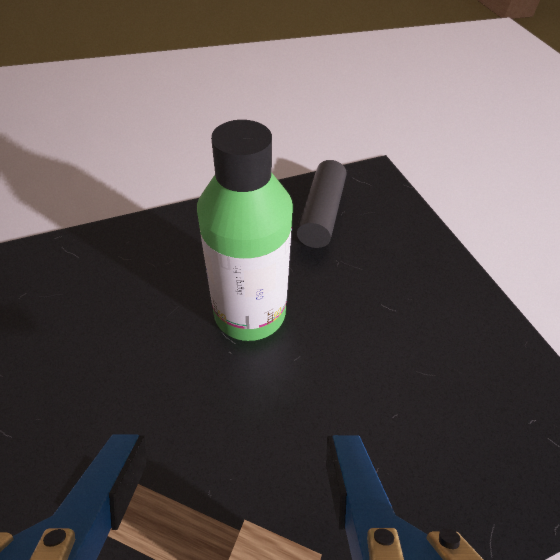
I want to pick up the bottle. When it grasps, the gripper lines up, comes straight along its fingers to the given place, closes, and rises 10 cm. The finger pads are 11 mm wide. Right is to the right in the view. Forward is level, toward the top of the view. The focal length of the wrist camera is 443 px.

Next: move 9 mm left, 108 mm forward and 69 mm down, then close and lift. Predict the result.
A finger catches its edge, and pushes it aside.

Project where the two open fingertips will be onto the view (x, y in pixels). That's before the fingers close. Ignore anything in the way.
(187, 302) and (287, 303)
